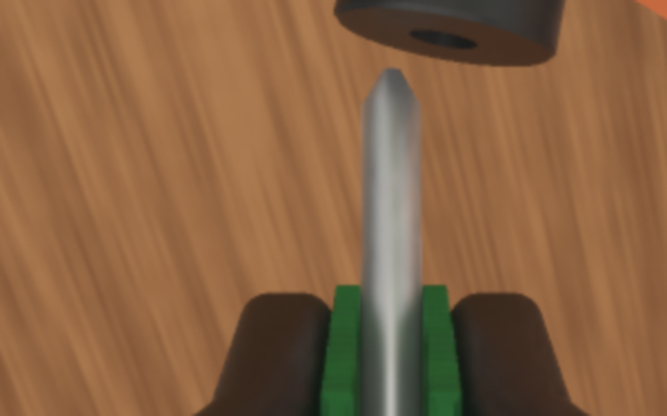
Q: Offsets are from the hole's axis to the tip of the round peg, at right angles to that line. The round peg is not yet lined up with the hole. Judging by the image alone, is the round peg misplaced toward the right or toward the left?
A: Toward the left

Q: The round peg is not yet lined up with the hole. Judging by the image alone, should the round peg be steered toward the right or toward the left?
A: Toward the right

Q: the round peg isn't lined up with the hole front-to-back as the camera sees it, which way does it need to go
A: forward, toward the camera

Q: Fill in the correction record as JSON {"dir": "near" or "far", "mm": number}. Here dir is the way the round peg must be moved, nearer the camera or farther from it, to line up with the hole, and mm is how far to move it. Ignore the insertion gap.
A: {"dir": "near", "mm": 4}

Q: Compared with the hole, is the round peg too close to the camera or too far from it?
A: Too far

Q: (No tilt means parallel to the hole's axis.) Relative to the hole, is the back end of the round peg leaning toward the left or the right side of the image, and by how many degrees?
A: Toward the right side, 11 degrees

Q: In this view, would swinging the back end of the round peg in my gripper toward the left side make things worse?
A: No
